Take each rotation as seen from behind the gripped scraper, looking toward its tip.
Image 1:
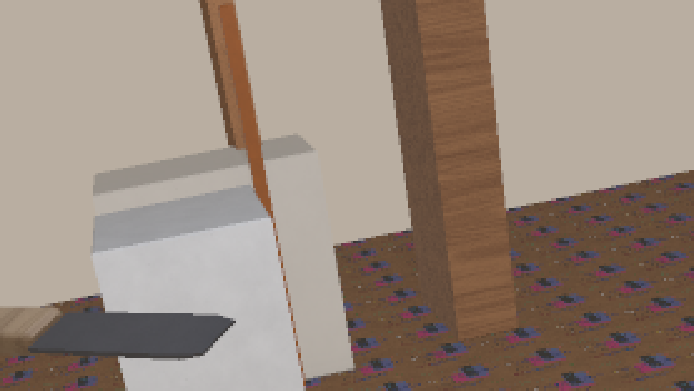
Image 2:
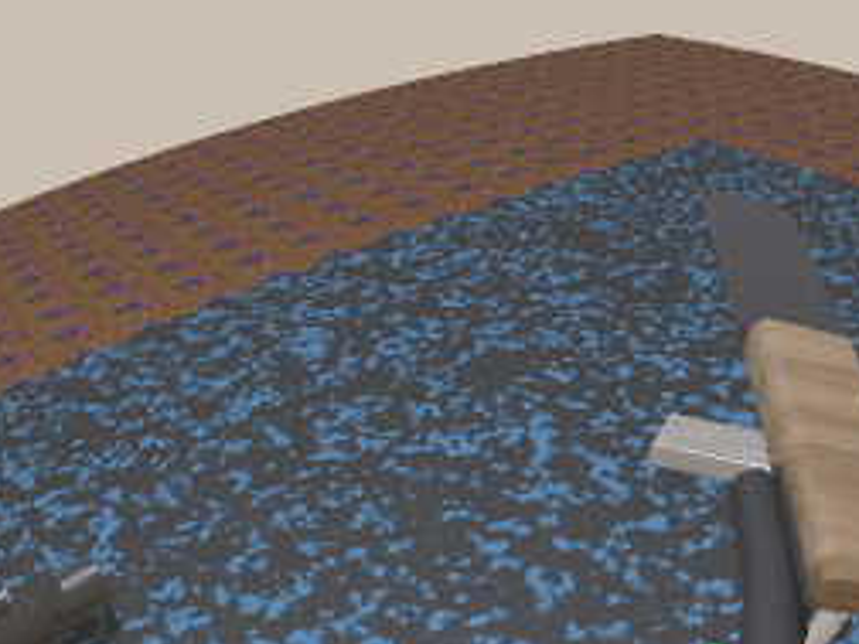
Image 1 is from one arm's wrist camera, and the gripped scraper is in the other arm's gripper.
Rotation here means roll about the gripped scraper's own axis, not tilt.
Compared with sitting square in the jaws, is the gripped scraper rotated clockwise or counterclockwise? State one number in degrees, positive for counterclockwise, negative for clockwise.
-12.3
